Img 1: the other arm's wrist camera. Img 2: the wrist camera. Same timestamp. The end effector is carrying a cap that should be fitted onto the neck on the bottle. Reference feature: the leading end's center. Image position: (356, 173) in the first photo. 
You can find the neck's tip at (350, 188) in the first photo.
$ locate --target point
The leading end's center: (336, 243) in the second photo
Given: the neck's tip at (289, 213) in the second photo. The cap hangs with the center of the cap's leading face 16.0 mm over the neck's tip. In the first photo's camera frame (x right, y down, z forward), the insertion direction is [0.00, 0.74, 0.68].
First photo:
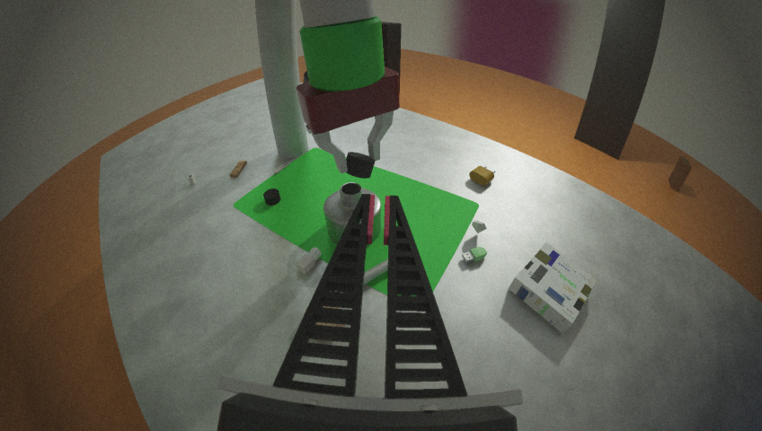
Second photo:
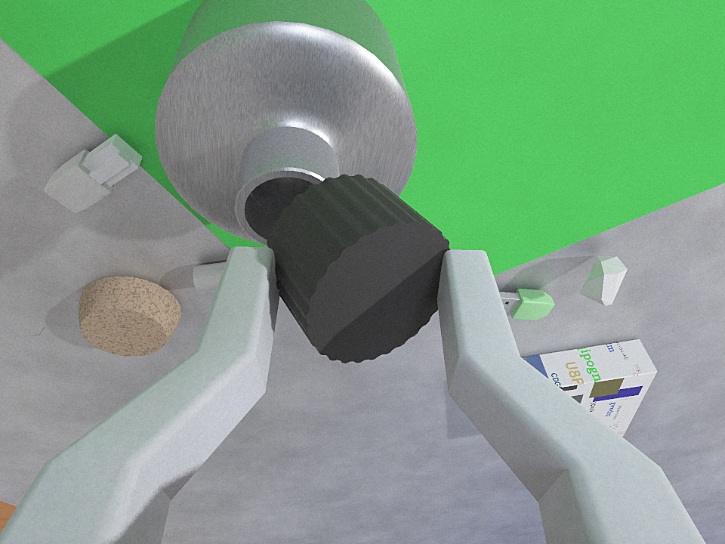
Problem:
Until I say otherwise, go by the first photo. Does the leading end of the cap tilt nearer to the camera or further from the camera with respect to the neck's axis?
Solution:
Nearer

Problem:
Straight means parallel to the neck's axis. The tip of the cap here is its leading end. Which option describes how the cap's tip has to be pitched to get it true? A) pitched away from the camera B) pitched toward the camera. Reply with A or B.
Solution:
A
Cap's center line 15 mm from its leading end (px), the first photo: (360, 161)
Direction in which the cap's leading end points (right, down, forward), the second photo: [-0.50, -0.54, 0.68]
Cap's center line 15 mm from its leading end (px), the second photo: (369, 280)
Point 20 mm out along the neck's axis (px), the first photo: (349, 174)
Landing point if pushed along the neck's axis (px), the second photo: (333, 198)

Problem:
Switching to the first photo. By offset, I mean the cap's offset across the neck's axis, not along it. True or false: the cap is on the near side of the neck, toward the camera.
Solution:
False
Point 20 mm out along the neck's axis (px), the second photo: (287, 271)
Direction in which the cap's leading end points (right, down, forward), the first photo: [-0.29, 0.88, 0.37]
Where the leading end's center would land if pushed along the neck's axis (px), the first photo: (357, 184)

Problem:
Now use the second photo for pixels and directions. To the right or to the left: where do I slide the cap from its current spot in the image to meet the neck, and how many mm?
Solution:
To the left, 10.8 mm

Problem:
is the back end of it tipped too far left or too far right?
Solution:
right

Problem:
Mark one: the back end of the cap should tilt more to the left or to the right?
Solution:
left
